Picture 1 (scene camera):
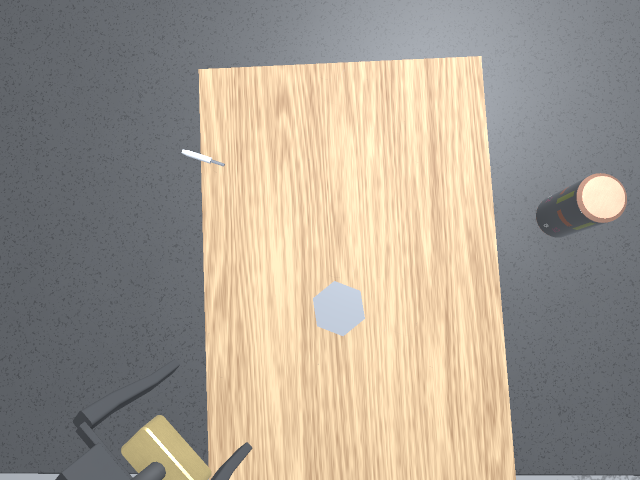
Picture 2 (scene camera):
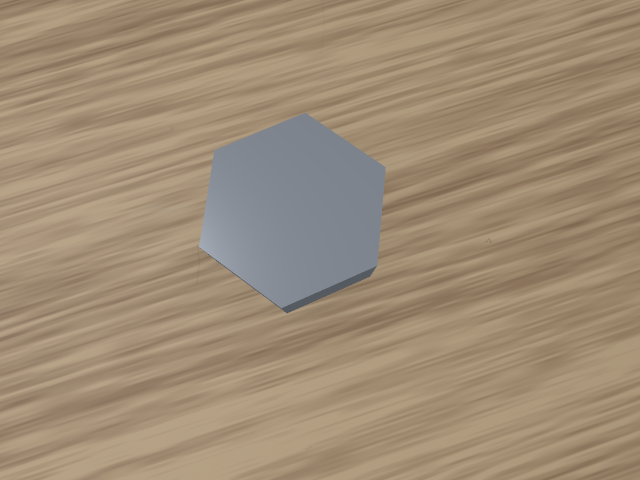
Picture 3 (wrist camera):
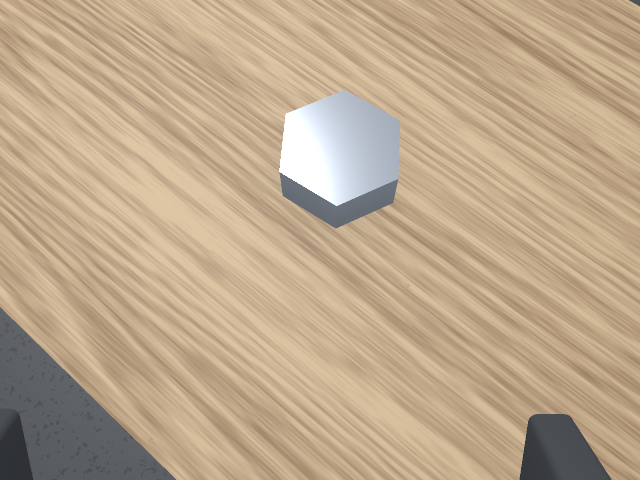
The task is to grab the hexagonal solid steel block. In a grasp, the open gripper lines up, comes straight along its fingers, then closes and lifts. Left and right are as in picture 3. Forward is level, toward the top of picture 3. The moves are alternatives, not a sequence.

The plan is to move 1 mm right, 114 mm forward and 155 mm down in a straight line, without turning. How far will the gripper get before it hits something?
All the way

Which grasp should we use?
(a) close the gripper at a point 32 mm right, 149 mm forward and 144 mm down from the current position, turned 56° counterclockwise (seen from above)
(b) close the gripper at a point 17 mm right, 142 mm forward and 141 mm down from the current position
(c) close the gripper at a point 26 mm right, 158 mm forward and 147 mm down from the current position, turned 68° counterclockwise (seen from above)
(c)

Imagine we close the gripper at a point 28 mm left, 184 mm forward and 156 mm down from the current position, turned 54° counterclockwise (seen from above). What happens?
It slips out of the fingers as they lift.
